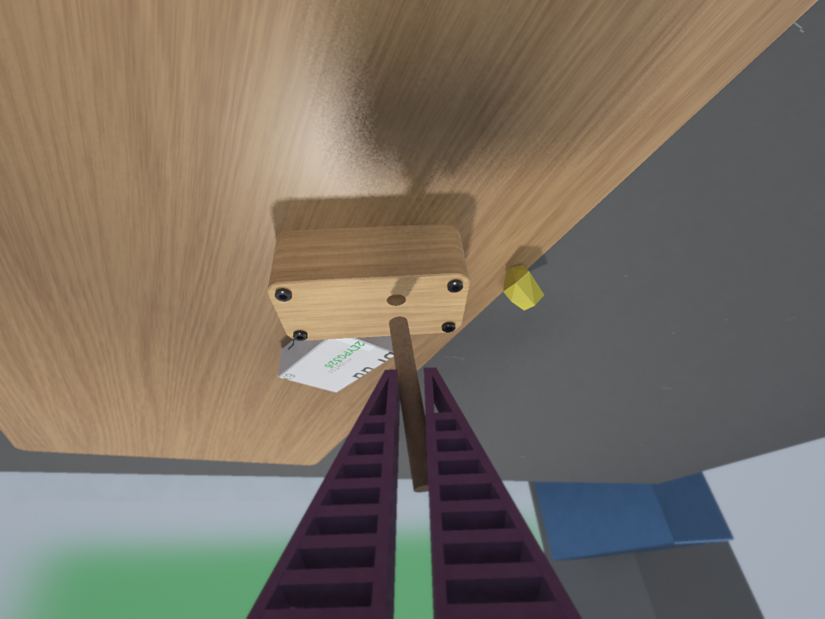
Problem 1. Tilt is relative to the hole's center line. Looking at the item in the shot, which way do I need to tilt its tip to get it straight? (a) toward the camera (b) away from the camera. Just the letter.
a
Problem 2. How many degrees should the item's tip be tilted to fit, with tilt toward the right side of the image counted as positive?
4.6°
